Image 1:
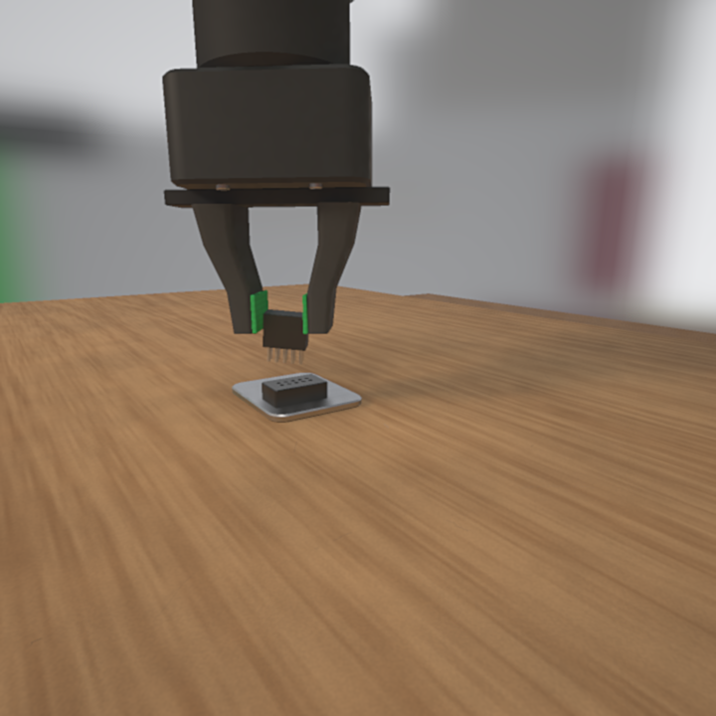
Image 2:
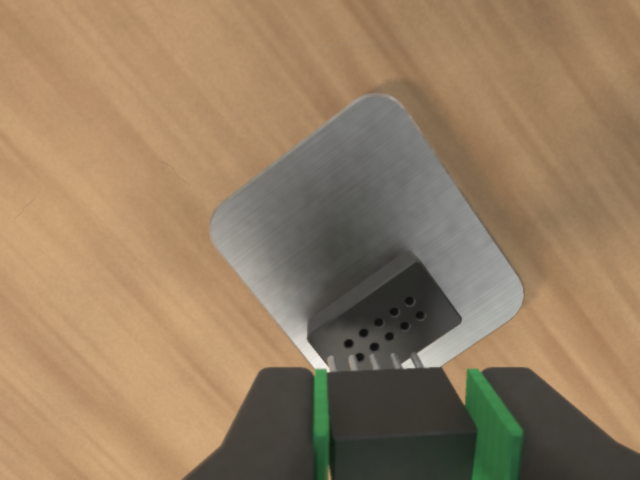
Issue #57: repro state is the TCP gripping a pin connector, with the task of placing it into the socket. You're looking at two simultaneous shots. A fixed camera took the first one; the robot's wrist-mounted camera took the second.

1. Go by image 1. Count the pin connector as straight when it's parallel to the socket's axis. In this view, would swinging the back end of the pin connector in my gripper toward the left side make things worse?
No

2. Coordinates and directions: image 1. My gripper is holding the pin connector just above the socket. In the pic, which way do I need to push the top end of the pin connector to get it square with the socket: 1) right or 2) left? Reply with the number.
2

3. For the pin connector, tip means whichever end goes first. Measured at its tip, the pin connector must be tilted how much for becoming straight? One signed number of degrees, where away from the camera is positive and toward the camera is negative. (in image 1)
-6°

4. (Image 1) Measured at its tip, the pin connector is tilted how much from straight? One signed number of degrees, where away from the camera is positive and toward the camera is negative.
+6°

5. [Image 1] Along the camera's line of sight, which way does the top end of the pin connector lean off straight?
Toward the camera

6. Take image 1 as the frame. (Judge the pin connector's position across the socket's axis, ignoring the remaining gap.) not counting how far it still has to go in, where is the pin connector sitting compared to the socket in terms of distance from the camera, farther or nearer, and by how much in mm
nearer, 1.8 mm

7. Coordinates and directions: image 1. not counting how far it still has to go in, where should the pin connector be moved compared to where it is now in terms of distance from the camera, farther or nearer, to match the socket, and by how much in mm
farther, 1.8 mm

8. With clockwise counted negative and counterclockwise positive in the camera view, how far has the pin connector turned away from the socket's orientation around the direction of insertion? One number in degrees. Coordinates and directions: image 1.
-37°

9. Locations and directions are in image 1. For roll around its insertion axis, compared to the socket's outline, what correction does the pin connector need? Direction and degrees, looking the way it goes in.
Counterclockwise 37°

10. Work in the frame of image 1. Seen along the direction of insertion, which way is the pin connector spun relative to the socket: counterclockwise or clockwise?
It's spun clockwise.

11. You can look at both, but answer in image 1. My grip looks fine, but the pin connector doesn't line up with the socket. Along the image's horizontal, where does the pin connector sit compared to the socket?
To the left of it.

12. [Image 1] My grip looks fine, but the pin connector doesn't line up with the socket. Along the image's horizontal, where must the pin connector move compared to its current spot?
To the right of it.

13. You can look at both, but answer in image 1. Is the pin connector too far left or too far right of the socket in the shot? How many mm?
Left, 3.8 mm
